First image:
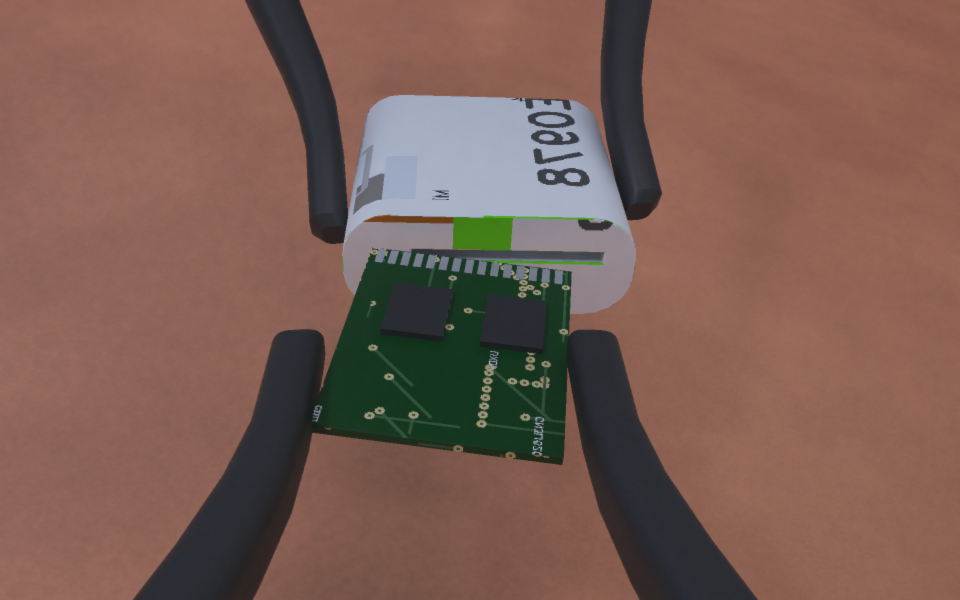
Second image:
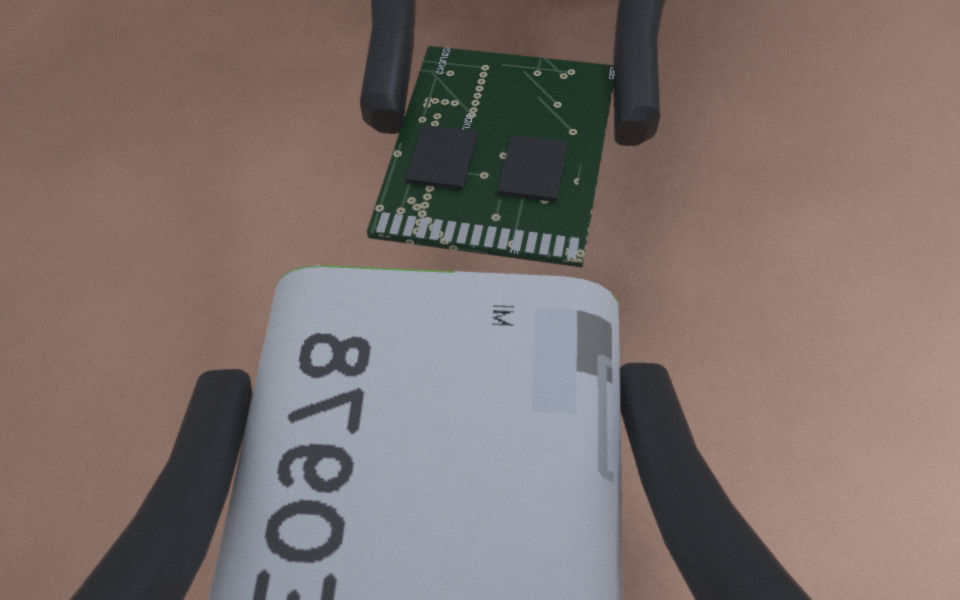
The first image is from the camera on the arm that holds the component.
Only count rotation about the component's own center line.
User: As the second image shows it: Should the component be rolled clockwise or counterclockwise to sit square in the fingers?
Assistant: clockwise
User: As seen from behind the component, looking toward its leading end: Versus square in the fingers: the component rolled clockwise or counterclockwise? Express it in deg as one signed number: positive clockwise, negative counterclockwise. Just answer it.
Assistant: 3
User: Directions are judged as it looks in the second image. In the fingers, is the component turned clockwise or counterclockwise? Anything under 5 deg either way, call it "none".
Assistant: none
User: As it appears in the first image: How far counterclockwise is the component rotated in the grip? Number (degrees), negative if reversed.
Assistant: -3
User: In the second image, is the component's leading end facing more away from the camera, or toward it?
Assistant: toward
